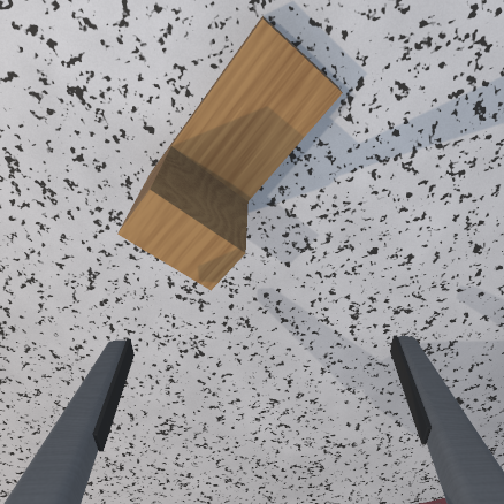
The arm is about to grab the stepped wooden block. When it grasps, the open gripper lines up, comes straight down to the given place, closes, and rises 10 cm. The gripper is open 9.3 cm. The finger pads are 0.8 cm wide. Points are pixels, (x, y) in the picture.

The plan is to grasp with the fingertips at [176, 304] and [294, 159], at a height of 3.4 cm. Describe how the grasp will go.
It's held firmly, and lifts cleanly.
